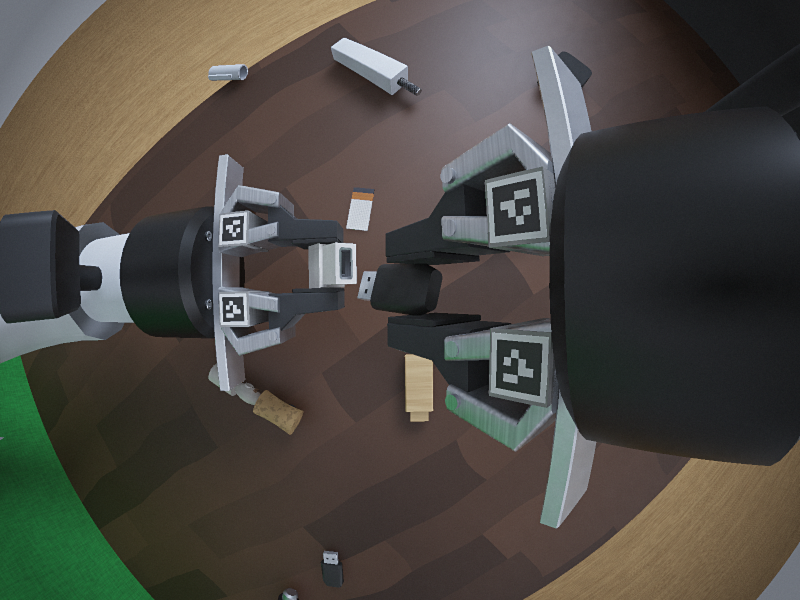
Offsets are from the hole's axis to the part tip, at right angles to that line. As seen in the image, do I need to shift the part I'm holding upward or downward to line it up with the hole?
upward

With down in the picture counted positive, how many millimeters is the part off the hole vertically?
10.8 mm

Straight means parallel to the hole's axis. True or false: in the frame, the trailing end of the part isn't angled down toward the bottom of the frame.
False

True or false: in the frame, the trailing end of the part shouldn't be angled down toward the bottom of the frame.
True

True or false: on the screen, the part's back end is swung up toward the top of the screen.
False

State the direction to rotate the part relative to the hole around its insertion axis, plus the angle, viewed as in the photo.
counterclockwise, 16°

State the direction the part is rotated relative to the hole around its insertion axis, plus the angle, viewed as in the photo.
clockwise, 16°

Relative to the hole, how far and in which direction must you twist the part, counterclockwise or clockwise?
Twist it 16° counterclockwise.

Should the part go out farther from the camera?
No

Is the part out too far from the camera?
Yes

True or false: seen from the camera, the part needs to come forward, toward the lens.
True

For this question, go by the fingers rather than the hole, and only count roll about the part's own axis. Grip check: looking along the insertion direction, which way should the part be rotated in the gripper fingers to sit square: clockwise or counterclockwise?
Counterclockwise
